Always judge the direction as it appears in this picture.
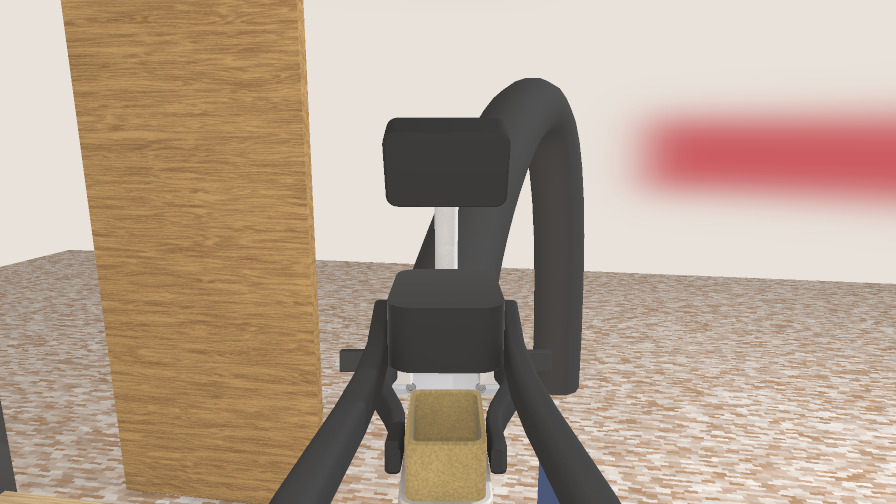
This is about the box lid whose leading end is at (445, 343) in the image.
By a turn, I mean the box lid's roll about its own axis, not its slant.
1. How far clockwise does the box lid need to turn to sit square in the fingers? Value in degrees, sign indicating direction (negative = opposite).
0
